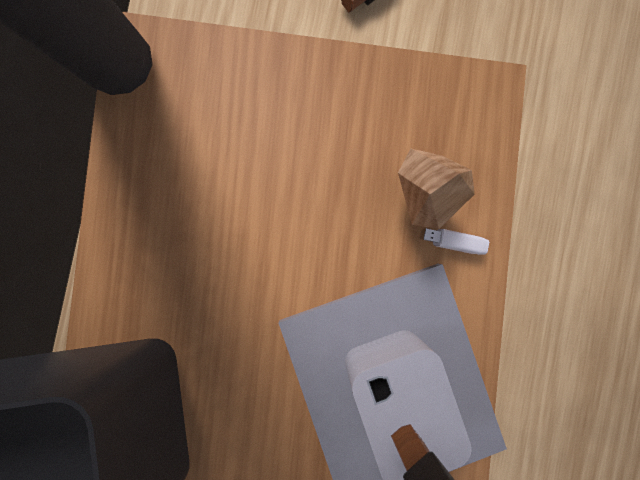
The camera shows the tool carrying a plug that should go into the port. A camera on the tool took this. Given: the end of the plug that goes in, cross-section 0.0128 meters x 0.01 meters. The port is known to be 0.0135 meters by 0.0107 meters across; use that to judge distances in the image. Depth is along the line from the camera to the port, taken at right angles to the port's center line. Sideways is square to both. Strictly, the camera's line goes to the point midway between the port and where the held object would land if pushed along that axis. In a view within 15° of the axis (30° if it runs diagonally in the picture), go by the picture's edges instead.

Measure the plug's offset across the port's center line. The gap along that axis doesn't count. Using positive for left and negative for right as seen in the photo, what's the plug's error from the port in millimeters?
-2 mm
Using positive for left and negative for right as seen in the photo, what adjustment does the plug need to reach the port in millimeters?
+2 mm
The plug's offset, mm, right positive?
2 mm
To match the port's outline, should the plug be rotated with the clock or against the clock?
with
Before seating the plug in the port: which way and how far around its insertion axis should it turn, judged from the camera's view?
clockwise 18.8°
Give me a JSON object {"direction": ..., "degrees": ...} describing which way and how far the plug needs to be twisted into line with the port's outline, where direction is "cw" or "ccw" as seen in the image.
{"direction": "cw", "degrees": 18.8}
